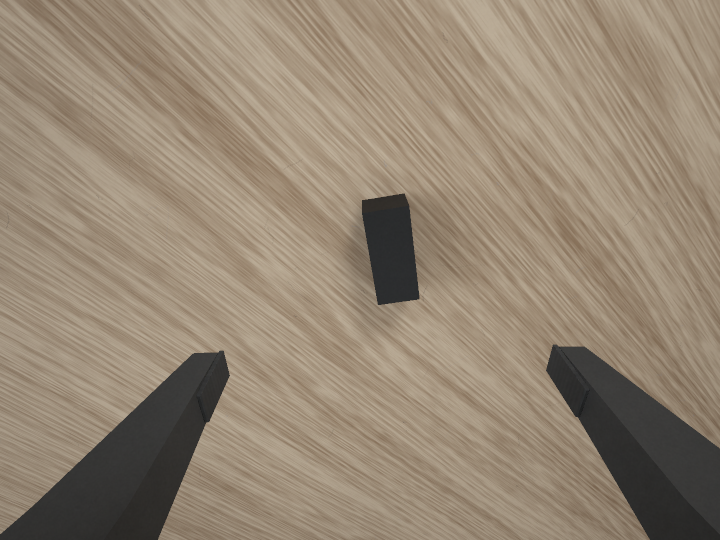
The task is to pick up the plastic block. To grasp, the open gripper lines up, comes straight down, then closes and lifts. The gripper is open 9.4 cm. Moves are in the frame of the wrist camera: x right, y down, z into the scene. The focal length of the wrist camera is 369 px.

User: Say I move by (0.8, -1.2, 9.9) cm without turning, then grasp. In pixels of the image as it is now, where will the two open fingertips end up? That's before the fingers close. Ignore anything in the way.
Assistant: (305, 297) and (472, 294)

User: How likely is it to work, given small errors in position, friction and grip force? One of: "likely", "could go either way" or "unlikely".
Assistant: could go either way

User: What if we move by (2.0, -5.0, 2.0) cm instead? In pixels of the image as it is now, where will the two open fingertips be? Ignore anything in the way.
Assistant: (304, 204) and (575, 198)
